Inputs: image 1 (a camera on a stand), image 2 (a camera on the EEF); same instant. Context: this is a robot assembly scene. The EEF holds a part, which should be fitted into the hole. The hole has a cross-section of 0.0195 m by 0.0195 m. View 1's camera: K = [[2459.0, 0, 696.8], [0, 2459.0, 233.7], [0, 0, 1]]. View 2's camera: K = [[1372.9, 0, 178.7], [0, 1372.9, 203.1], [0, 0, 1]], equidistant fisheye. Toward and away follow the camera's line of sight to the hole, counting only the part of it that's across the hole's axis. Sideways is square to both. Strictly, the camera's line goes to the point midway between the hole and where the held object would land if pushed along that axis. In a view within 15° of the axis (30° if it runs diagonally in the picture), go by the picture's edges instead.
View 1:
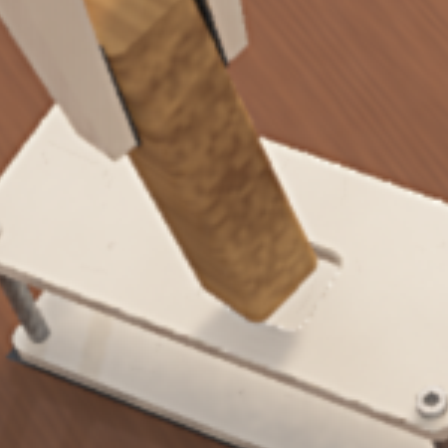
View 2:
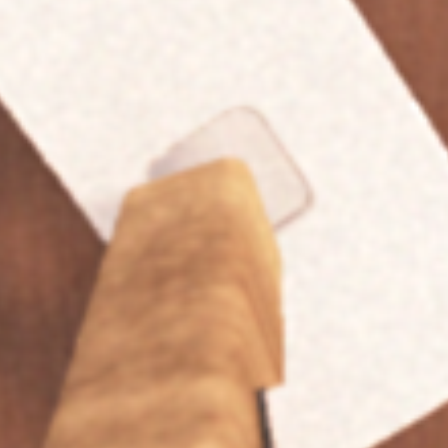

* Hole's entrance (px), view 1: (280, 279)
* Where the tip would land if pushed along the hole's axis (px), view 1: (268, 298)

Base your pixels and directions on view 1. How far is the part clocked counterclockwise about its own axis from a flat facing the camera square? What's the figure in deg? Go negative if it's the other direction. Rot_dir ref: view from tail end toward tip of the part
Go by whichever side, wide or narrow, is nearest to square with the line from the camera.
23

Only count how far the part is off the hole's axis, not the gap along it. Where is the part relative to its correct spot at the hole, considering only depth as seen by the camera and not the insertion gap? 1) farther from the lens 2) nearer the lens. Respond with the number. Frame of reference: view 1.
2

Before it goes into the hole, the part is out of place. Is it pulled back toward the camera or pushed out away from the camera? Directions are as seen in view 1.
Pulled back

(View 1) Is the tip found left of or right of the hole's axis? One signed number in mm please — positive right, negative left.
-4

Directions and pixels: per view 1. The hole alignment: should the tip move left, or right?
Right
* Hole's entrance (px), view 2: (228, 190)
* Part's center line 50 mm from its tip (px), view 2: (181, 387)
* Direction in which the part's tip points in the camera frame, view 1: [0.13, 0.54, 0.83]
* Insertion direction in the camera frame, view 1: [0.06, 0.57, 0.82]
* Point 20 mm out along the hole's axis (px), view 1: (260, 223)
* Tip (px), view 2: (202, 232)

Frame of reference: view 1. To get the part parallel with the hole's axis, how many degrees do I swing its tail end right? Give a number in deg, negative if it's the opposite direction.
4
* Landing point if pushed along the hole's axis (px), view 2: (200, 210)
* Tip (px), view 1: (258, 271)
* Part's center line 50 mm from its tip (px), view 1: (184, 130)
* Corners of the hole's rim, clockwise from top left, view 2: (136, 174), (247, 102), (318, 207), (210, 275)

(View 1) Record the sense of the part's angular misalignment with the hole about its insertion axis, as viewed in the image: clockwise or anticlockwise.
clockwise

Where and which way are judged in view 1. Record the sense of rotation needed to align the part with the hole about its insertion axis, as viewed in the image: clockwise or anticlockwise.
anticlockwise
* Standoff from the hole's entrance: 10 mm

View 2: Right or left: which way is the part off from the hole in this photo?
It's off to the left.

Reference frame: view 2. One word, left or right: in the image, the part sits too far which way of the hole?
left
